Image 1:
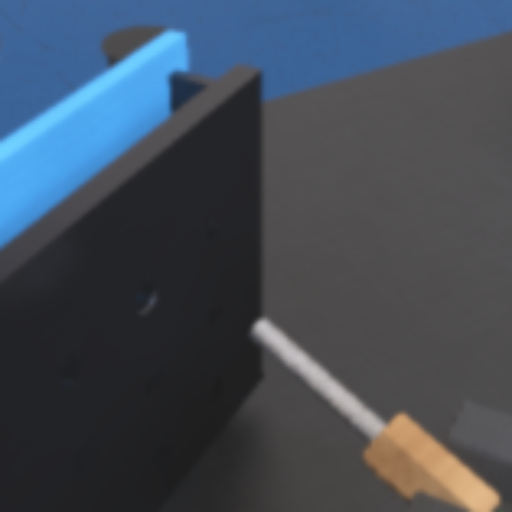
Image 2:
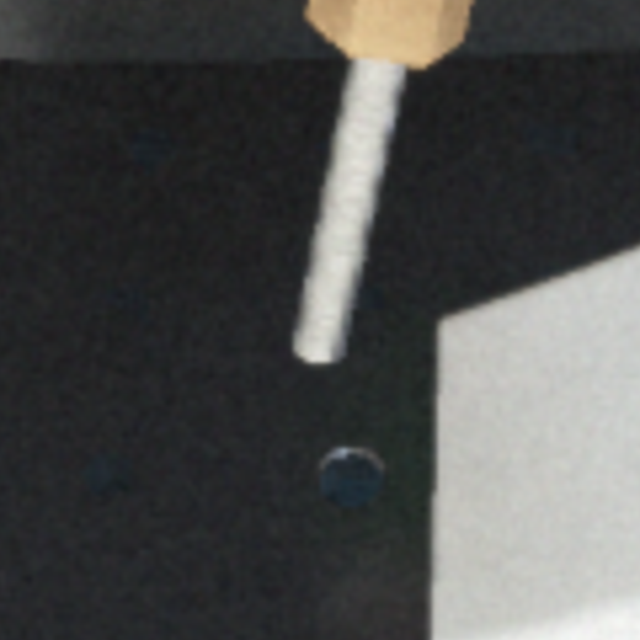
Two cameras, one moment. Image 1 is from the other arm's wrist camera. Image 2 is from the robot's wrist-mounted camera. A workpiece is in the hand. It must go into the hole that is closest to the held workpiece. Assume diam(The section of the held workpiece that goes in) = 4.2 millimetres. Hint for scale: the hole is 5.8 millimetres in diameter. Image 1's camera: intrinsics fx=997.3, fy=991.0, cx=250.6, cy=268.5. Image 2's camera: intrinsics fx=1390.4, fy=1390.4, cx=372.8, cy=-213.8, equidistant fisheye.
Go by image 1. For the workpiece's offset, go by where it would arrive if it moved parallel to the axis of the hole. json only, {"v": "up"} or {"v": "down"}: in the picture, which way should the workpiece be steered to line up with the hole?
{"v": "down"}
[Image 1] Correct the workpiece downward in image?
Yes
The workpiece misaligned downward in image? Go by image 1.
No
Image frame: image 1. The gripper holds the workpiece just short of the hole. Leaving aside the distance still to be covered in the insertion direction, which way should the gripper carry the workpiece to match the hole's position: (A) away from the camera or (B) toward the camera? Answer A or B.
B
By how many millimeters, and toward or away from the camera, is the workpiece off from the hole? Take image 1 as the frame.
1 mm away from the camera.
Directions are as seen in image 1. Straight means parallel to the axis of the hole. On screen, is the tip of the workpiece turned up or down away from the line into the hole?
up
